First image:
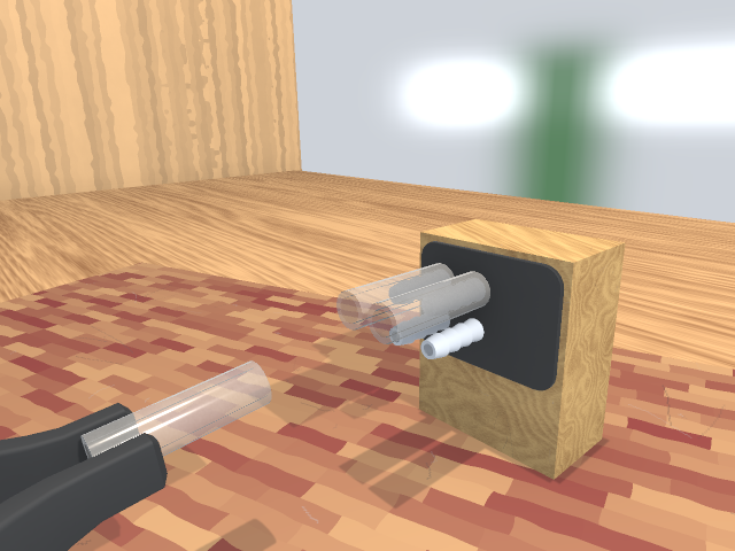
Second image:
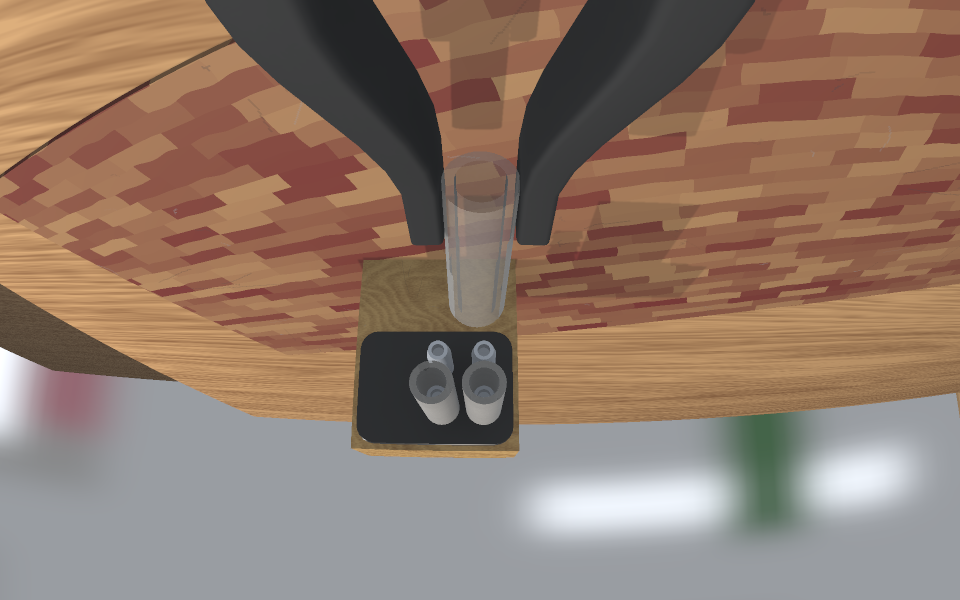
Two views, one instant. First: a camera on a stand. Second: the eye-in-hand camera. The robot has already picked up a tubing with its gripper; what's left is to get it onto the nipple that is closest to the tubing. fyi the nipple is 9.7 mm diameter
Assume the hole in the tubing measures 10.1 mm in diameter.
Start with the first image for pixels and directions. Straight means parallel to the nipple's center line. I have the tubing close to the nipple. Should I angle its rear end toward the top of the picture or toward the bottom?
Top
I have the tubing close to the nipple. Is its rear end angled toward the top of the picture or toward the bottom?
Bottom
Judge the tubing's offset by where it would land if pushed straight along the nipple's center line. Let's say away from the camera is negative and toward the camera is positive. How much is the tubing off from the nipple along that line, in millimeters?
+4 mm
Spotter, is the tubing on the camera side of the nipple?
Yes
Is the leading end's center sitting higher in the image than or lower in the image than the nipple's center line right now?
Higher
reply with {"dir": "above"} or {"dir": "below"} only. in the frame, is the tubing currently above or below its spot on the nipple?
{"dir": "above"}
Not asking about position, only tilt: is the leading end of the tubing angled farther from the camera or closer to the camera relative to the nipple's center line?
Closer
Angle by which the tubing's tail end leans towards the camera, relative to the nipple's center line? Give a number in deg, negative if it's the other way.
-4.0
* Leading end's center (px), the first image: [259, 382]
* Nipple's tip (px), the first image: [395, 336]
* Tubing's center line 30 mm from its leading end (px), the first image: [169, 424]
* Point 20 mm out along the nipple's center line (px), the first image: [357, 351]
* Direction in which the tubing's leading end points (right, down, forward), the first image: [0.76, -0.30, 0.58]
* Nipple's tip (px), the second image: [483, 350]
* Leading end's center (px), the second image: [476, 302]
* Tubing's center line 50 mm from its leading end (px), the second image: [480, 185]
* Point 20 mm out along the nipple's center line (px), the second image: [484, 334]
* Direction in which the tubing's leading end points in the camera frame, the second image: [-0.02, 0.45, 0.89]
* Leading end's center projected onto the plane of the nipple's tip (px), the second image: [478, 361]
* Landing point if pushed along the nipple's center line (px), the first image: [399, 328]
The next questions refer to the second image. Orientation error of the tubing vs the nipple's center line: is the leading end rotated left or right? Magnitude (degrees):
Left, 1.3°
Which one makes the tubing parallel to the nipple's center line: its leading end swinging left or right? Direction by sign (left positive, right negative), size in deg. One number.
-1.3
